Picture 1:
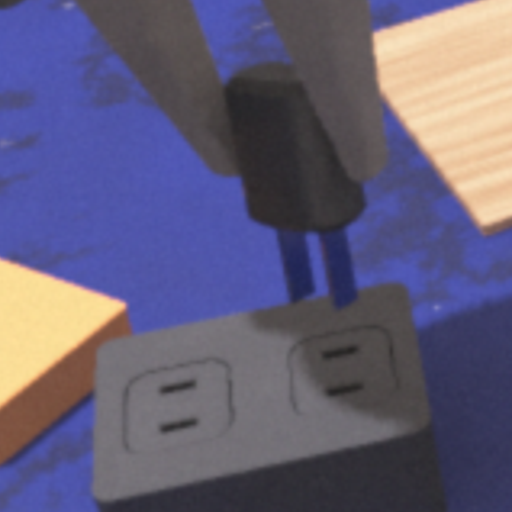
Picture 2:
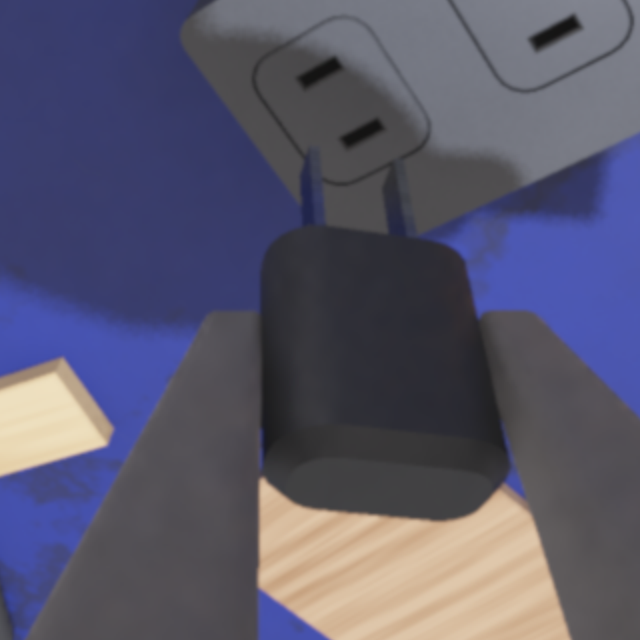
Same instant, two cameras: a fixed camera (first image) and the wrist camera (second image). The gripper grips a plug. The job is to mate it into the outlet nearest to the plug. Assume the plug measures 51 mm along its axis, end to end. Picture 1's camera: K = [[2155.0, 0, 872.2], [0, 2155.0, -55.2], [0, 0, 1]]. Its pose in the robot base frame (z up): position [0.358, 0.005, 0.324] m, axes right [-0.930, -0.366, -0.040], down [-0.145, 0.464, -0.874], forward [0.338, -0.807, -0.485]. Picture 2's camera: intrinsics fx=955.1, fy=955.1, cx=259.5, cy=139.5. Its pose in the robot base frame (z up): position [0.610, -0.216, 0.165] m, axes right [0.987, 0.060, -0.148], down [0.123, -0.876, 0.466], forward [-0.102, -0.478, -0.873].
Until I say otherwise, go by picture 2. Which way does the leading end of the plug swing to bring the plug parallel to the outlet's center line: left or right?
right
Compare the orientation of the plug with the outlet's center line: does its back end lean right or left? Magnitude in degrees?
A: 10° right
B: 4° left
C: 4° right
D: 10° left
A
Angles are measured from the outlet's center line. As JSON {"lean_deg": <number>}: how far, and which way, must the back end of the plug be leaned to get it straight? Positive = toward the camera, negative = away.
{"lean_deg": 12}
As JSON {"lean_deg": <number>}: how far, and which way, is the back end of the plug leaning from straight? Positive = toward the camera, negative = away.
{"lean_deg": -12}
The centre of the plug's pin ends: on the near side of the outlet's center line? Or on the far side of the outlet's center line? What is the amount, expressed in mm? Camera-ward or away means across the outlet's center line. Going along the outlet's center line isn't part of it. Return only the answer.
1.9 mm to the far side
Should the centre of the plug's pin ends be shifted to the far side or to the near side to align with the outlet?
near side
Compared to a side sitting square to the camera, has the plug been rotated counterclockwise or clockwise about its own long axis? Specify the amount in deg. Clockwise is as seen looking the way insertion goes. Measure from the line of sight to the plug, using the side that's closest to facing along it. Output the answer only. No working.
20° clockwise
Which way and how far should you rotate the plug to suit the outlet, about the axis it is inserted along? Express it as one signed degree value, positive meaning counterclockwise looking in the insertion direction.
-43°
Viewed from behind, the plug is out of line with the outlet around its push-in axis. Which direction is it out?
Counterclockwise
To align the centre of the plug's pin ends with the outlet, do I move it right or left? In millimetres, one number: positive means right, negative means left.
-2.9
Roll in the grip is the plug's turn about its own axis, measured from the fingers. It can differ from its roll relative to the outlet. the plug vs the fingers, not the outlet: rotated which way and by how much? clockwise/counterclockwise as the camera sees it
clockwise, 12°
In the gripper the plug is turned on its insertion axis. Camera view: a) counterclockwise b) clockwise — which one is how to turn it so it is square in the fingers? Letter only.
a
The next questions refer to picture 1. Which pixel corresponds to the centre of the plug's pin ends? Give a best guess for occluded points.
(324, 302)
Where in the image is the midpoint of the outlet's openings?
(342, 370)
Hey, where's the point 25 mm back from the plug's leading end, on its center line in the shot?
(303, 191)
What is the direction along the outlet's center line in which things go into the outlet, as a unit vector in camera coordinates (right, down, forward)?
[0.04, 0.87, 0.48]
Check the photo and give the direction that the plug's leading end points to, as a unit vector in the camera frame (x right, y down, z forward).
[0.11, 0.97, 0.24]
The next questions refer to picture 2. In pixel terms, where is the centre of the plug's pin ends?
(350, 166)
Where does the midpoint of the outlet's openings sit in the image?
(341, 104)
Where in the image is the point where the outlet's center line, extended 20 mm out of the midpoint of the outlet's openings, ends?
(331, 165)
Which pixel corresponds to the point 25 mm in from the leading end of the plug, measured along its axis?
(366, 298)
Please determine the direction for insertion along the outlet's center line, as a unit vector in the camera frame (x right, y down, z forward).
[0.15, -0.47, 0.87]
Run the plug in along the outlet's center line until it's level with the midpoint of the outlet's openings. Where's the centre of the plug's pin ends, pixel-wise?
(357, 117)
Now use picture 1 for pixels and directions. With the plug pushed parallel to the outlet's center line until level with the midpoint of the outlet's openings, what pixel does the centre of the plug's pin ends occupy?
(336, 361)
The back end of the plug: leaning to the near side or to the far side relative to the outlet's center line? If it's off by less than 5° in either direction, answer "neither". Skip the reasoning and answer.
far side
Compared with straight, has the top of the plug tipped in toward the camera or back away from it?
It has tipped 16 degrees back away from the camera.
